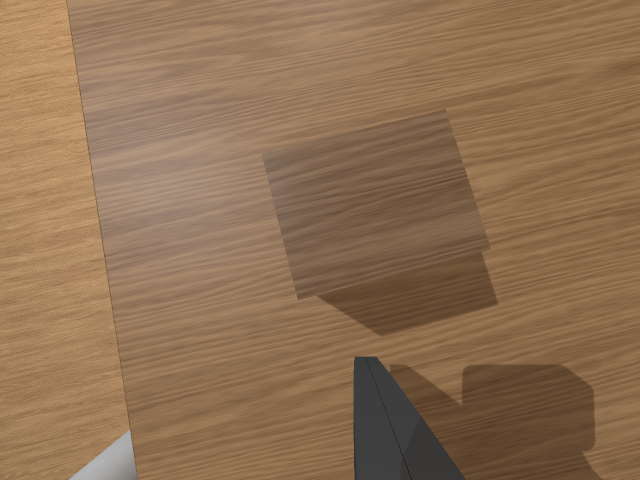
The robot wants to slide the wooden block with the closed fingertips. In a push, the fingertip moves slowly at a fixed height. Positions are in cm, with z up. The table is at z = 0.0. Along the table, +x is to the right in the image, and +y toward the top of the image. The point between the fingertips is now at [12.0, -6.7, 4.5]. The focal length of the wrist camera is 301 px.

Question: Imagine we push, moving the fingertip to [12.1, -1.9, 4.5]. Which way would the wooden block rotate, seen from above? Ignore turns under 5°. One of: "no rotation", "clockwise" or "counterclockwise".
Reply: no rotation
